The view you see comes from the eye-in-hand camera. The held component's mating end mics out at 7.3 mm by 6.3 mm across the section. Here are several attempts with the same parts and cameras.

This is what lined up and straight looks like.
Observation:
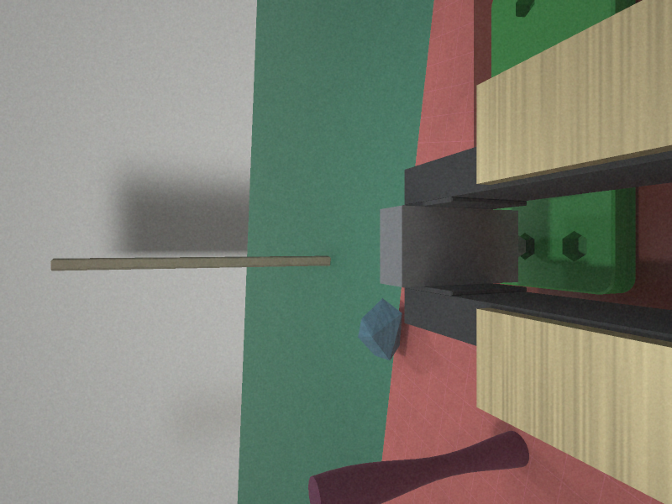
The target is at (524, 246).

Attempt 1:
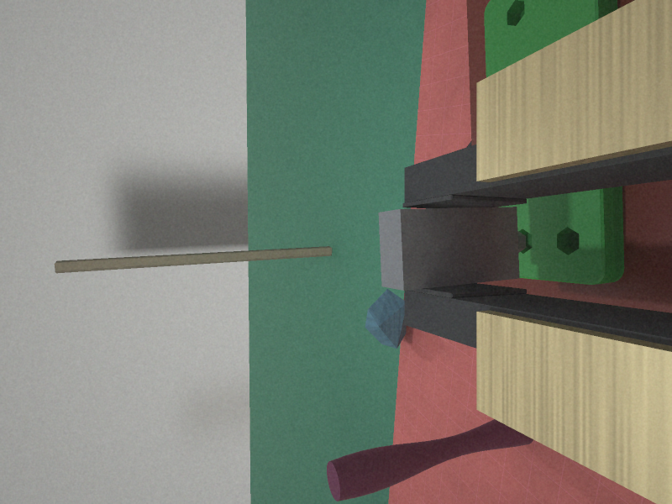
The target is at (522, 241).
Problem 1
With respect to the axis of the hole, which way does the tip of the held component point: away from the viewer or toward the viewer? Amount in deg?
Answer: 0°
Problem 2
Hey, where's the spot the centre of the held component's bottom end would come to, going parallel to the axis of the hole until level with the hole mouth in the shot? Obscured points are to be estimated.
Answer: (542, 240)
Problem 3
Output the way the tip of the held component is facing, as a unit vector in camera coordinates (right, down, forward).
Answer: [0.93, -0.05, 0.38]

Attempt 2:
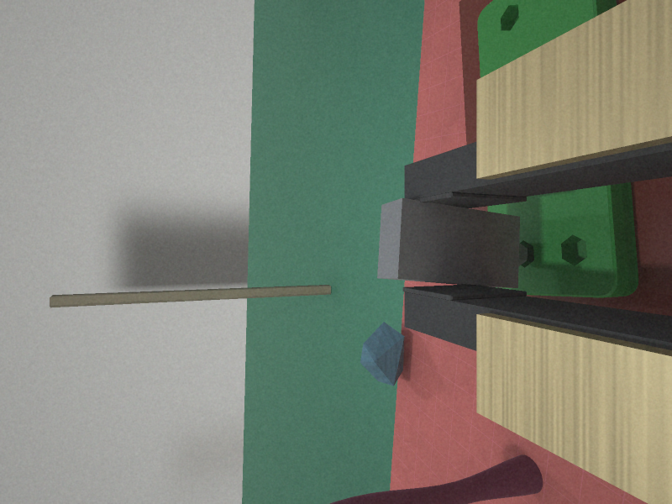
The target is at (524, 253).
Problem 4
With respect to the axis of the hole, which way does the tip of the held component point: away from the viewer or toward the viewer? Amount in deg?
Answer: toward, 2°
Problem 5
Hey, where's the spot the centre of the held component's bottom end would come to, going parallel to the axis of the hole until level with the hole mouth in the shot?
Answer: (523, 254)
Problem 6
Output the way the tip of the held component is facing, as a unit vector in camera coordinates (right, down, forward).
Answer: [0.93, 0.10, 0.34]

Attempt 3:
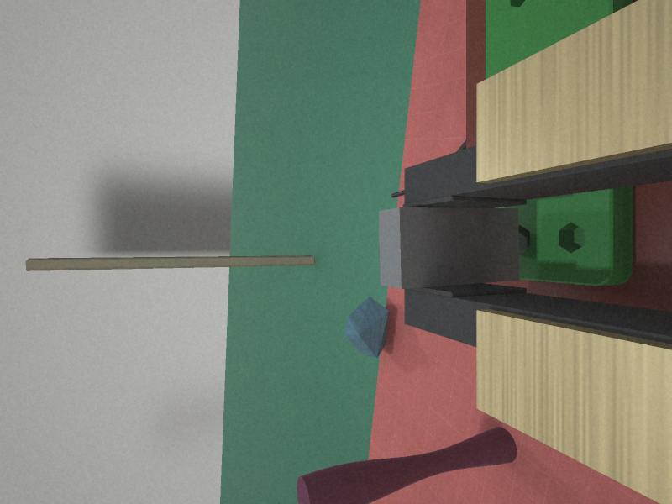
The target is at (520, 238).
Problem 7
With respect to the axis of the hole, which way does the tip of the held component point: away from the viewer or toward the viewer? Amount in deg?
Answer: toward, 4°
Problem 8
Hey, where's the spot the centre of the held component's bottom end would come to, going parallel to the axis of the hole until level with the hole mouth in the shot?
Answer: (520, 243)
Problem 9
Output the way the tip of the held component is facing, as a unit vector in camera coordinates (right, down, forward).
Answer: [0.93, -0.03, 0.36]

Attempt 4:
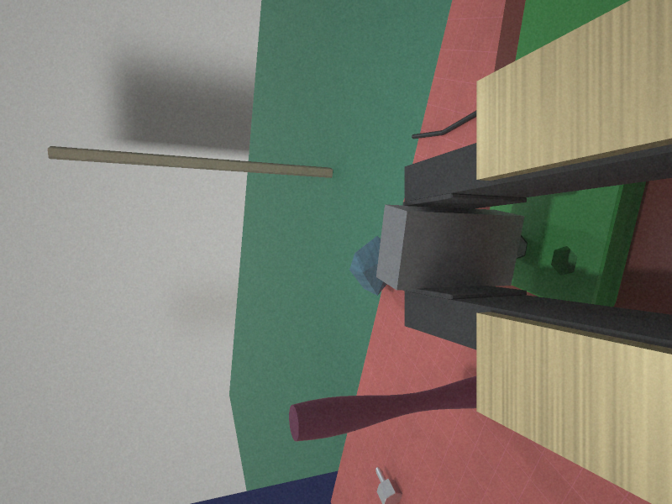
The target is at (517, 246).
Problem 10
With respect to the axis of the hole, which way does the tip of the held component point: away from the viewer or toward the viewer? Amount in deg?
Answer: 0°
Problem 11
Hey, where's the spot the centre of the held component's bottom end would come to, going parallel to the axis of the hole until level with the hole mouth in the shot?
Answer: (518, 246)
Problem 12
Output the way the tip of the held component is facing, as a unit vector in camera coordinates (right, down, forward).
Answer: [0.93, 0.00, 0.38]

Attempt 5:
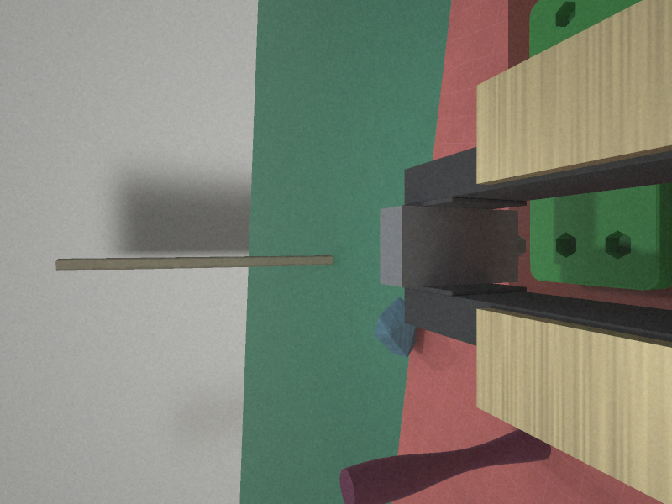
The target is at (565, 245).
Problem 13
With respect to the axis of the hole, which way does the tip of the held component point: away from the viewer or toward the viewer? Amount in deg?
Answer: 0°
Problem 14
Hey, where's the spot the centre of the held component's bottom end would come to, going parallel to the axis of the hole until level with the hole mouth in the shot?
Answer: (565, 246)
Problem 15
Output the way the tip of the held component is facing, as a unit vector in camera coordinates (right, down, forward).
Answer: [0.93, 0.00, 0.38]

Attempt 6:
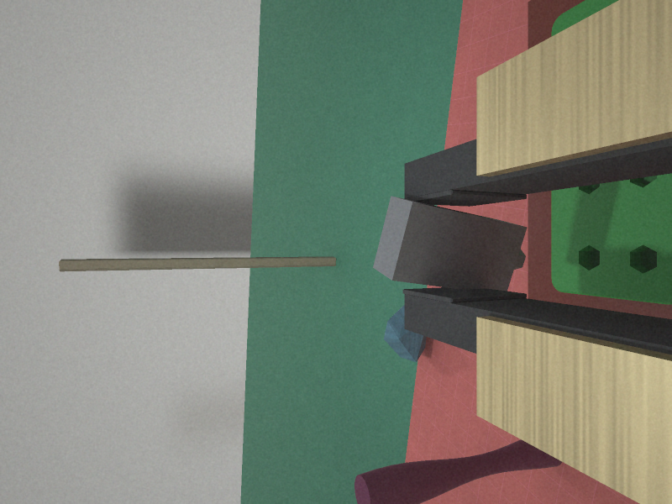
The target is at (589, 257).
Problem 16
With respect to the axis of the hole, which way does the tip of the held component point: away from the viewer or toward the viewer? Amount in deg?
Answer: away, 1°
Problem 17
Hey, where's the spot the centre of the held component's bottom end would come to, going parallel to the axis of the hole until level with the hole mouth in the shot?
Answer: (582, 258)
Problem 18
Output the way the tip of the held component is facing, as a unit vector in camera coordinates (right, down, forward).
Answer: [0.91, 0.14, 0.38]

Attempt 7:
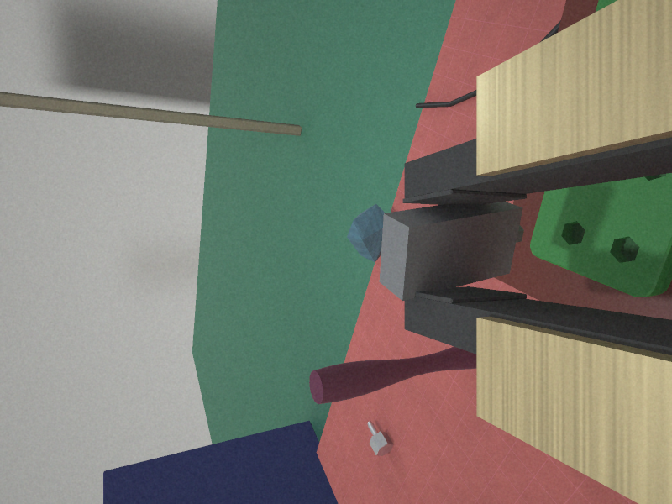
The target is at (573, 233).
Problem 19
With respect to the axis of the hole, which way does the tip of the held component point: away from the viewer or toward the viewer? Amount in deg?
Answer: toward, 3°
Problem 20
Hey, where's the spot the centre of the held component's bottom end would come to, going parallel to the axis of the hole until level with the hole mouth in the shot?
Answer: (567, 230)
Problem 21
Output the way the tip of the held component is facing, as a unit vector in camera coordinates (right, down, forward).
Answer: [0.90, -0.16, 0.41]
